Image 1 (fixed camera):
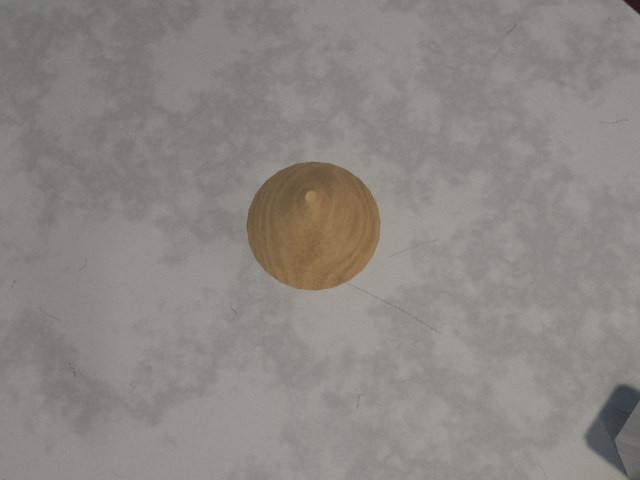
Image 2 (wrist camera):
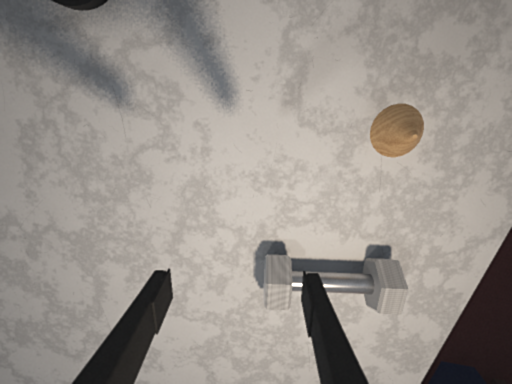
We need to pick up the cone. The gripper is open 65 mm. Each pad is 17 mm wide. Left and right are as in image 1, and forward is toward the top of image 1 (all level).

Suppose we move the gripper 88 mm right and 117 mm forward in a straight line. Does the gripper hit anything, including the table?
No.
